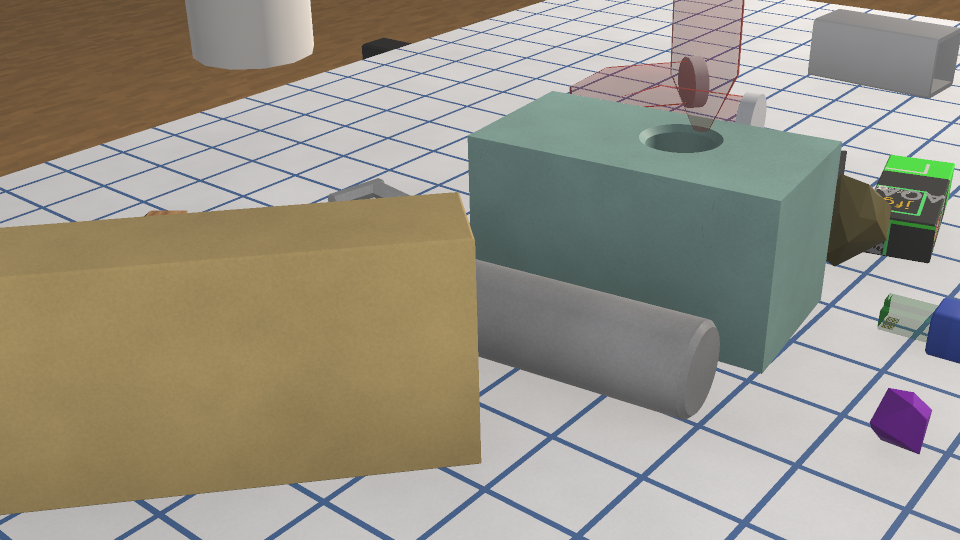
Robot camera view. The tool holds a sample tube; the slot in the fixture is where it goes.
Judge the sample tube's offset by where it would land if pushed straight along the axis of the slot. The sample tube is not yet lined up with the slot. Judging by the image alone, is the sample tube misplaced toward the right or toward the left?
Toward the right
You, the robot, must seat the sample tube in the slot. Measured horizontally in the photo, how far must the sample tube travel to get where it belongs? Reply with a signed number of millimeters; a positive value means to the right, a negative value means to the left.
-6 mm
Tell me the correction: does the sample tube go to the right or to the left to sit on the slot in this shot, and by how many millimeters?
To the left, 6 millimeters
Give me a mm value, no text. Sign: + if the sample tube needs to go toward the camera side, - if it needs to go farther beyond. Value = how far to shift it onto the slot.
6
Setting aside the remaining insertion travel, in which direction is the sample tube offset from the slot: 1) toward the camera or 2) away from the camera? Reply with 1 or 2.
2
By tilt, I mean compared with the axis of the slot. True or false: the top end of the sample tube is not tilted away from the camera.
True
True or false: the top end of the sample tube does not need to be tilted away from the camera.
False
